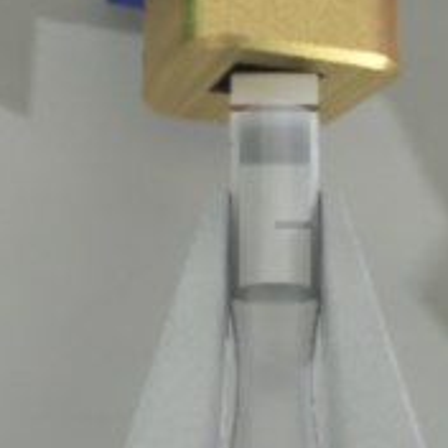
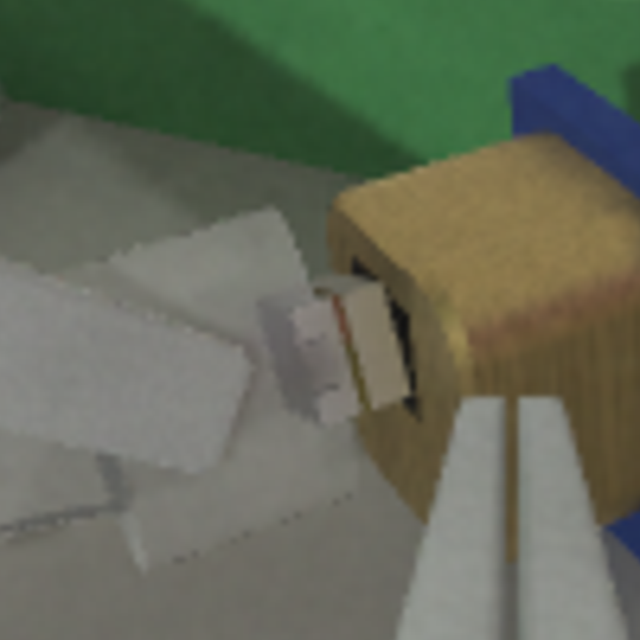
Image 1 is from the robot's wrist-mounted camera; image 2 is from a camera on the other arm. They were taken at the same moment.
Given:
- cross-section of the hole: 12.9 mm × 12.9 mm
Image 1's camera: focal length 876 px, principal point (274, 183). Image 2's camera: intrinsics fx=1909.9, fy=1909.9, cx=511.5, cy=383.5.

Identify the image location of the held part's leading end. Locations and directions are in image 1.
(274, 87)

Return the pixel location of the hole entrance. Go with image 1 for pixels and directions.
(264, 83)

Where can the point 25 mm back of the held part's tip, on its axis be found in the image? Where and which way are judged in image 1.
(274, 252)

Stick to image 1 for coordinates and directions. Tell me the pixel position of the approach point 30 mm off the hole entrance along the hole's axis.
(264, 279)

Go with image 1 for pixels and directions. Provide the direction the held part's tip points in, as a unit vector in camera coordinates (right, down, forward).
[0.00, -0.97, 0.22]

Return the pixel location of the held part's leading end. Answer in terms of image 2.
(376, 331)

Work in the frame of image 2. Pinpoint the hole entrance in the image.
(385, 338)

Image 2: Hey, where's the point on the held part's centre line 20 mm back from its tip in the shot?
(201, 391)

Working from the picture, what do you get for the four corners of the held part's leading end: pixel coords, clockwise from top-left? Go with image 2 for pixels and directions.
(343, 274), (382, 283), (411, 391), (371, 376)

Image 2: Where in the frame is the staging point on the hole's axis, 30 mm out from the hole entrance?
(120, 429)

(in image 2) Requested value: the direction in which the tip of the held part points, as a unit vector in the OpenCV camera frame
[0.88, -0.32, 0.36]

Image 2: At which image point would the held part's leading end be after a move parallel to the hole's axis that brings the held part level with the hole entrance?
(387, 328)

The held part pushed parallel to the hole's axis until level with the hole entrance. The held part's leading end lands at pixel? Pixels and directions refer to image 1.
(274, 80)

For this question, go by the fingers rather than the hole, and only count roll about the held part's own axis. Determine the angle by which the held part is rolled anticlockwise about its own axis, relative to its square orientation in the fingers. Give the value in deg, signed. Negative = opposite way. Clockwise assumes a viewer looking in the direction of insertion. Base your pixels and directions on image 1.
0

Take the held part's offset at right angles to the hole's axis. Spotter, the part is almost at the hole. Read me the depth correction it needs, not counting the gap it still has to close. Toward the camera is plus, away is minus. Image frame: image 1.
-1 mm

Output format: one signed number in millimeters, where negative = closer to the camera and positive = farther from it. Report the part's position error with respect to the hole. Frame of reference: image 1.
-1

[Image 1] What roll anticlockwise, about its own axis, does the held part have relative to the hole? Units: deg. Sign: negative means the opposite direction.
22

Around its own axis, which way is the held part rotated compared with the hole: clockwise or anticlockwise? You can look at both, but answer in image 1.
anticlockwise

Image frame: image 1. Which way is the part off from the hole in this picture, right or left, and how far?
Right, 2 mm

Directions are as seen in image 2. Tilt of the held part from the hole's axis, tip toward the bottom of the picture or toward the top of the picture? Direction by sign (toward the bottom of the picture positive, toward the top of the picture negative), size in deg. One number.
0

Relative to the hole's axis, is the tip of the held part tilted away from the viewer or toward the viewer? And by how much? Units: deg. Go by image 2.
0°
